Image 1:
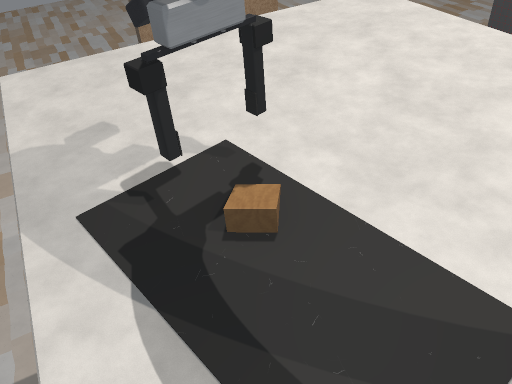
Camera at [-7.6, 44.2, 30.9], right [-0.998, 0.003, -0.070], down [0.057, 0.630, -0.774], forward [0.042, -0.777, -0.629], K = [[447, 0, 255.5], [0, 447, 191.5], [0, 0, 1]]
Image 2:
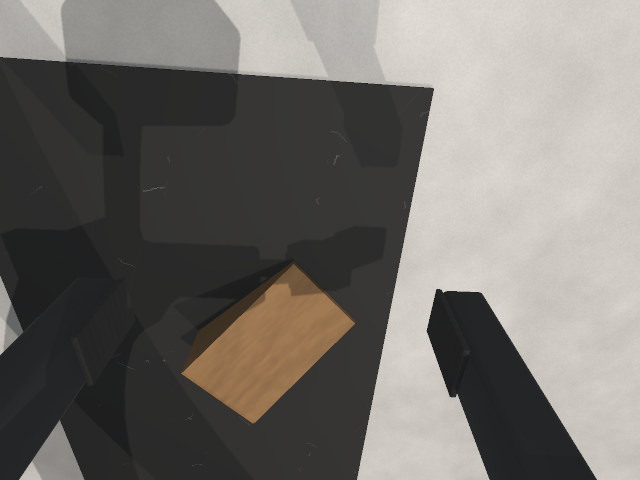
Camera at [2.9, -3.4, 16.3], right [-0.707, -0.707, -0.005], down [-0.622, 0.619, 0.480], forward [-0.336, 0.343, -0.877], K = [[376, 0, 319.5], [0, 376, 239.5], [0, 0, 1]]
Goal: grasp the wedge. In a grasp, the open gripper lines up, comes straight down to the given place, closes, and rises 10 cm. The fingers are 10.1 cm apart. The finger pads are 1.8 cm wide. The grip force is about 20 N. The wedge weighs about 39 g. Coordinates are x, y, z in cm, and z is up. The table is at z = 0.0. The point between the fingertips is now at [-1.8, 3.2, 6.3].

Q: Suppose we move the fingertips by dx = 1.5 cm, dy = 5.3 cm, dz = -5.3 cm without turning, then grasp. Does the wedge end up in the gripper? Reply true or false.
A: false

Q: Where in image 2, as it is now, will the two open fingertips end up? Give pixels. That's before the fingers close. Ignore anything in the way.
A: [94, 275] and [299, 283]

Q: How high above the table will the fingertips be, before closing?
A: 1.0 cm
